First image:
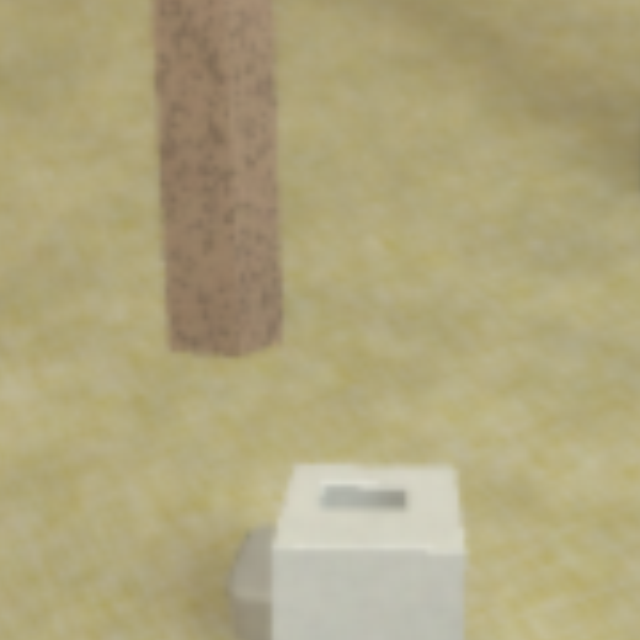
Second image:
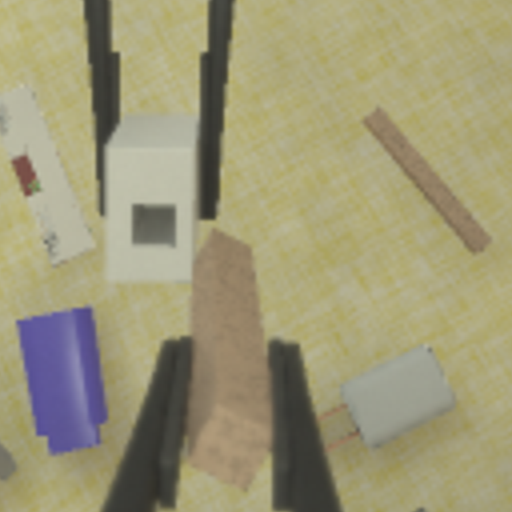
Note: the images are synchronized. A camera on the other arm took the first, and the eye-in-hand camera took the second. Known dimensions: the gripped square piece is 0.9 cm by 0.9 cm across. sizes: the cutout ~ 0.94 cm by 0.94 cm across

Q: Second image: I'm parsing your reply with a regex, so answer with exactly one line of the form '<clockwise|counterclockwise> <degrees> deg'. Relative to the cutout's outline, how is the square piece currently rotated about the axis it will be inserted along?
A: clockwise 27 deg

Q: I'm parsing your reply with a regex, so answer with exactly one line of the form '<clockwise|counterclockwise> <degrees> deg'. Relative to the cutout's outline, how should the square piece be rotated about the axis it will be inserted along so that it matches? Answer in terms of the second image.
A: counterclockwise 27 deg

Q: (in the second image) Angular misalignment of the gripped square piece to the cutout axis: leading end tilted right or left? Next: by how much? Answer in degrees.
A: Left, 2 degrees

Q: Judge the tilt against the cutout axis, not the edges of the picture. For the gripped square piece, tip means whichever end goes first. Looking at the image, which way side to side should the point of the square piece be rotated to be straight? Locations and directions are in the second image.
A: Right

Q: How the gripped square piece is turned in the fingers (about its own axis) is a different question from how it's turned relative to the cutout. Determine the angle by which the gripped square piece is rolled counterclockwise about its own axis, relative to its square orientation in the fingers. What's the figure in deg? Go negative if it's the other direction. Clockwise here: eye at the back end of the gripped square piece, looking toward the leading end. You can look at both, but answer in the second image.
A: -27

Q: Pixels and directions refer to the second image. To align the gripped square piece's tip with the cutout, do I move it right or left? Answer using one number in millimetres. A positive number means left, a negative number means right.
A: +15.1
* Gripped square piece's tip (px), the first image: [226, 347]
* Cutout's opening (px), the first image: [363, 496]
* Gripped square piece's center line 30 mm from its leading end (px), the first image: [215, 64]
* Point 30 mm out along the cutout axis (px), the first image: [368, 224]
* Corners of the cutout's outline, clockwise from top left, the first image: [323, 483], [405, 485], [406, 509], [318, 508]
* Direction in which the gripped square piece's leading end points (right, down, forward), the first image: [0.01, 0.98, 0.21]
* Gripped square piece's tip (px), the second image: [221, 255]
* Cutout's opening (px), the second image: [153, 226]
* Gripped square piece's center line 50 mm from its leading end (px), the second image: [226, 355]
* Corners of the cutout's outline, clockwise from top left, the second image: [132, 205], [175, 205], [175, 247], [132, 246]
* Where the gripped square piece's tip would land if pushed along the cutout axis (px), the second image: [223, 232]
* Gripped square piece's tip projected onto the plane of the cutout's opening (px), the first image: [227, 490]
